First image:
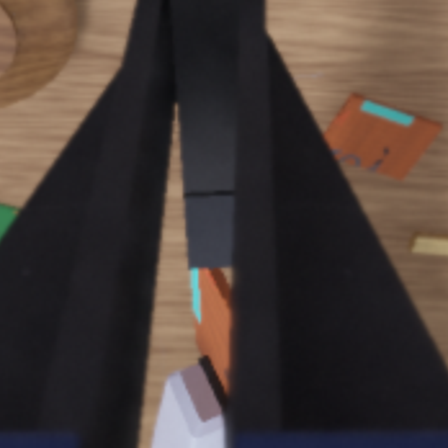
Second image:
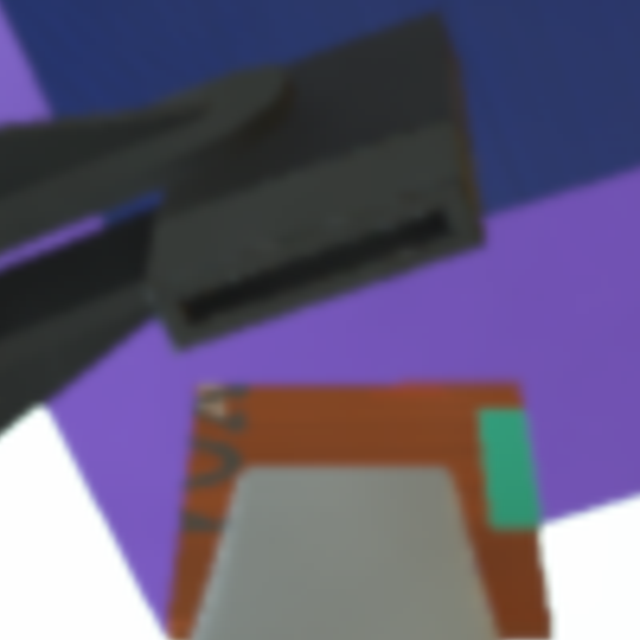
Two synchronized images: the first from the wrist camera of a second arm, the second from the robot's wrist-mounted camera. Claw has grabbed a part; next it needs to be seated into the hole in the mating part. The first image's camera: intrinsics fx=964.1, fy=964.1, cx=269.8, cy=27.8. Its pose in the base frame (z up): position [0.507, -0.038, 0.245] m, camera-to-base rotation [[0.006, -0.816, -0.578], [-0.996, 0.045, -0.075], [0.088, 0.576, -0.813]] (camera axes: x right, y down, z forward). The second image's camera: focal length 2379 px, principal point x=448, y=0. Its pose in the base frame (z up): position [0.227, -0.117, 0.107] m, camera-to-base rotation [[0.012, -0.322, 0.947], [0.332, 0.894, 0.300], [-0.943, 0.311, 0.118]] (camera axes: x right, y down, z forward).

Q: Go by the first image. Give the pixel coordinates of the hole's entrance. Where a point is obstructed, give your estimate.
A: x=212, y=184

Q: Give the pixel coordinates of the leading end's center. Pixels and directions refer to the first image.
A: x=222, y=285

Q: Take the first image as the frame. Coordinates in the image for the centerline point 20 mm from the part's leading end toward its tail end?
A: x=225, y=357

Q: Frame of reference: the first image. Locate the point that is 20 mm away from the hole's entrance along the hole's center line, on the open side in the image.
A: x=216, y=275

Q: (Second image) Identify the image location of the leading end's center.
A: x=359, y=394

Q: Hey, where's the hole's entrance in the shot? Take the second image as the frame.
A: x=315, y=268

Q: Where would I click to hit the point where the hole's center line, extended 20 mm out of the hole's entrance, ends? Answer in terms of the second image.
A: x=312, y=373

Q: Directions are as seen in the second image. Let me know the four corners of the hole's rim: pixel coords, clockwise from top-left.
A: x=178, y=302, x=444, y=208, x=454, y=233, x=188, y=326

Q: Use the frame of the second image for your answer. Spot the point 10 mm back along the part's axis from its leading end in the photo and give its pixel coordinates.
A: x=359, y=459

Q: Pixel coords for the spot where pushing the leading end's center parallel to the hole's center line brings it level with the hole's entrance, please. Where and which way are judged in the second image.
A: x=357, y=241

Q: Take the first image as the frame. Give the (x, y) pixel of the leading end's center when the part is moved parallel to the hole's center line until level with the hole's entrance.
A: x=218, y=161

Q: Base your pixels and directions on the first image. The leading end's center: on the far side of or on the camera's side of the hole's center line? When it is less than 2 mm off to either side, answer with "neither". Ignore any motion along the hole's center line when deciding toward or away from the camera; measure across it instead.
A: far side

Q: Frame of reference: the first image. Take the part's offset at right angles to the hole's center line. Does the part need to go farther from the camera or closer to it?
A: Closer to the camera, by 4.2 mm.

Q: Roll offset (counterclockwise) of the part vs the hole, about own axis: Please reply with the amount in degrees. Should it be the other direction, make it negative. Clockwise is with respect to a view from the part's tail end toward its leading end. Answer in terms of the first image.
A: -21

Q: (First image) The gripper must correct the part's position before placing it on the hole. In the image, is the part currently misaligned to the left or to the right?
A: To the right

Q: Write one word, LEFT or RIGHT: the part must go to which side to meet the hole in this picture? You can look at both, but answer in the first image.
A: LEFT

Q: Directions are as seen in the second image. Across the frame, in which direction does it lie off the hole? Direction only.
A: right

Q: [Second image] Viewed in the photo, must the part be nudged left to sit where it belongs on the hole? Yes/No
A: Yes
